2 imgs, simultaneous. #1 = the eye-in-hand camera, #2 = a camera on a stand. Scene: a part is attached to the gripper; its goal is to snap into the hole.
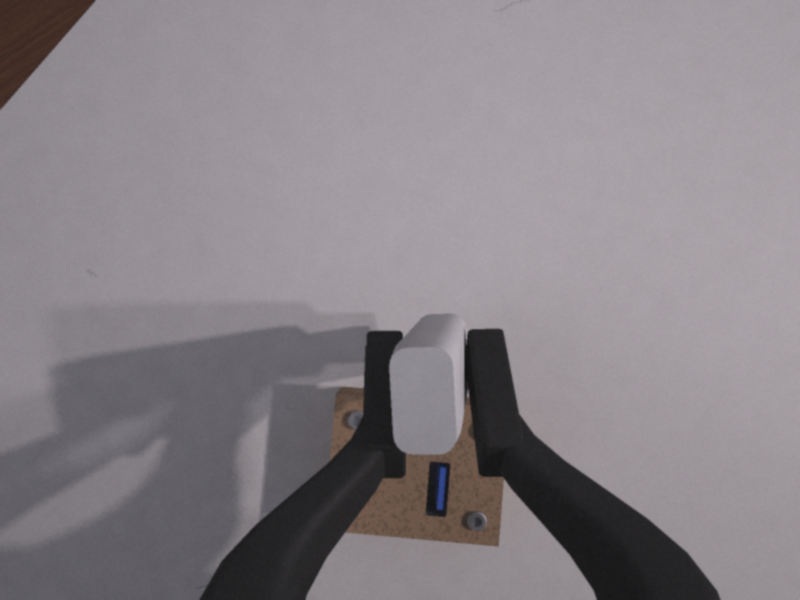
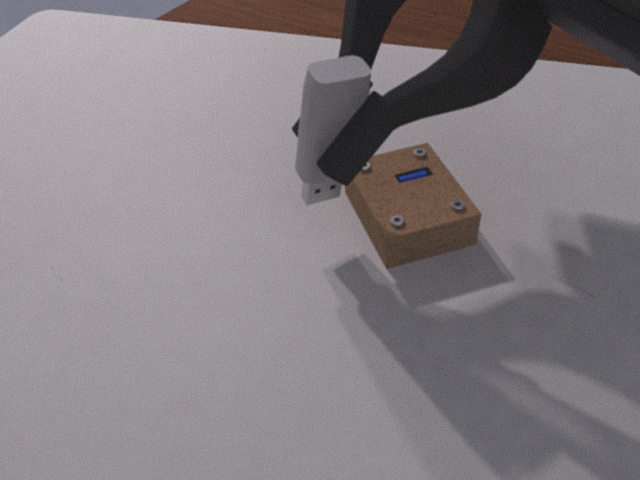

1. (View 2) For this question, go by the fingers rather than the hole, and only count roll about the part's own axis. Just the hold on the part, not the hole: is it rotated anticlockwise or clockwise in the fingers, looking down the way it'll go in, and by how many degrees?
Anticlockwise, 2°
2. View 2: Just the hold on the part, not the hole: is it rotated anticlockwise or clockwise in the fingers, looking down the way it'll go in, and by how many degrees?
Anticlockwise, 2°
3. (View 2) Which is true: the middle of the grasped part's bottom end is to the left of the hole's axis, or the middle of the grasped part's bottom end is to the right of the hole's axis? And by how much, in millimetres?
30.7 mm left
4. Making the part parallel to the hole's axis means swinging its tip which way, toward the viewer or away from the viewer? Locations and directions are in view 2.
toward
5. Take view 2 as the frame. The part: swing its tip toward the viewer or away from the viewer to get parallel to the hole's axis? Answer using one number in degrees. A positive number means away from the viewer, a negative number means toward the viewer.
-5
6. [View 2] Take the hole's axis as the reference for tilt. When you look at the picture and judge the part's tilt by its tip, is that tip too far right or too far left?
The tip is too far left.
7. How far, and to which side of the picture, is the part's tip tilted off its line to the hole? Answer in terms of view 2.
9° to the left
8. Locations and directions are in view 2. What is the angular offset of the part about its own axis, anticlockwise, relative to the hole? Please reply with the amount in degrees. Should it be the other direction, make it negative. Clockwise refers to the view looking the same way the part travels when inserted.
7
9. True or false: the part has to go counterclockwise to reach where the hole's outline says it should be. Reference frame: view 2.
False.
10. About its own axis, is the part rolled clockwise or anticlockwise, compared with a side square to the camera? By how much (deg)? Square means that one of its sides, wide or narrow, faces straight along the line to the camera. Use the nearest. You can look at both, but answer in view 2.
31° anticlockwise
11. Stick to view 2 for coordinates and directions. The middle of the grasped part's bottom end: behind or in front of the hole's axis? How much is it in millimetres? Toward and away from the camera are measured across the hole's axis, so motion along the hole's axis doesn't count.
12.1 mm in front
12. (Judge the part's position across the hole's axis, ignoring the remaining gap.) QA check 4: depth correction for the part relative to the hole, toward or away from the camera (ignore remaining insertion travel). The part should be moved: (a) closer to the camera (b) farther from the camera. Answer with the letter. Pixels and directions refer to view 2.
b
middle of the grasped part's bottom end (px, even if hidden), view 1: (447, 345)
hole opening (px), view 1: (437, 489)
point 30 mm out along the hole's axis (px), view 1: (447, 538)
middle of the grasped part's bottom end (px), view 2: (320, 196)
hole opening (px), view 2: (413, 174)
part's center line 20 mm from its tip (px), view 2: (327, 150)
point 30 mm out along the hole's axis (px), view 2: (418, 96)
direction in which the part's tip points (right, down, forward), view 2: [-0.10, 0.64, 0.76]
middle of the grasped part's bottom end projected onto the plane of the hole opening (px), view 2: (320, 199)
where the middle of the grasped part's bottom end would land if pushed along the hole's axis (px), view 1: (446, 345)
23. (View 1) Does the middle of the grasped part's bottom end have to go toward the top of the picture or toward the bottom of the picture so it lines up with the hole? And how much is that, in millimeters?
32.9 mm down
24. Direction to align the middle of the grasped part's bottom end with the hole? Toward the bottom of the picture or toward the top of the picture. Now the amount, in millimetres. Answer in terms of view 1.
32.9 mm down
